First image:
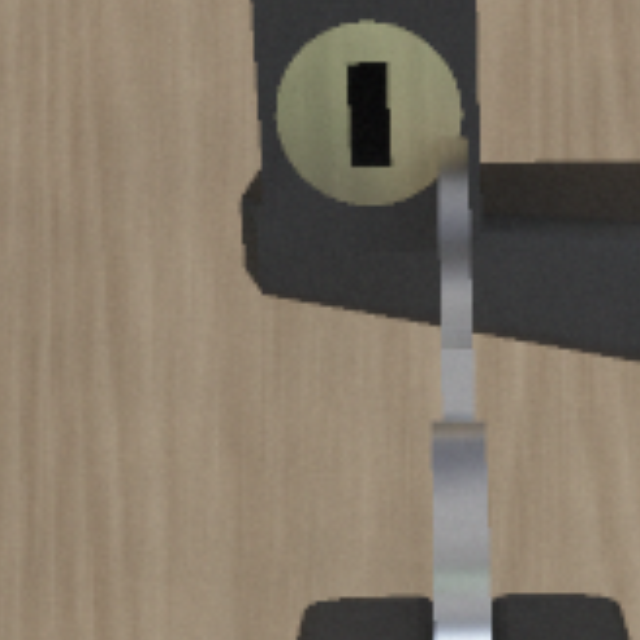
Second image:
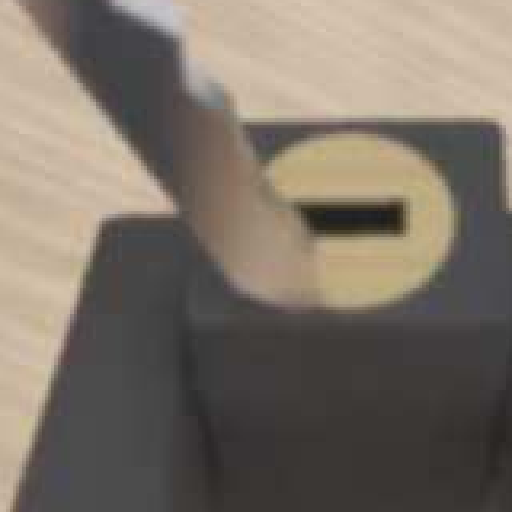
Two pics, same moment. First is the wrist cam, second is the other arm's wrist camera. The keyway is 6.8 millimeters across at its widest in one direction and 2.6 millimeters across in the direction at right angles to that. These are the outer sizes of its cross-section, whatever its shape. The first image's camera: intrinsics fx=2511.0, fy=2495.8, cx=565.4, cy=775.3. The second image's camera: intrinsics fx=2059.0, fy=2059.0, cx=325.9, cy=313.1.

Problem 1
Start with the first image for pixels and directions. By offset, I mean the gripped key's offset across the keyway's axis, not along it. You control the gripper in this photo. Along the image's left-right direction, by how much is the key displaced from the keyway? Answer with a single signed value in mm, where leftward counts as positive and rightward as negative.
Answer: -5.2 mm

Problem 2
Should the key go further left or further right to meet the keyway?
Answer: left

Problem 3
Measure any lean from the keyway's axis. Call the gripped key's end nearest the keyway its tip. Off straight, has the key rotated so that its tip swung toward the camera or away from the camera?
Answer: Toward the camera

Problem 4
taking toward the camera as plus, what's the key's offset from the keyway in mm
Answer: -2.5 mm

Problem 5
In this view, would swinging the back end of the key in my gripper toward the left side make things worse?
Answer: Yes

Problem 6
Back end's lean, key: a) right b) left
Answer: b
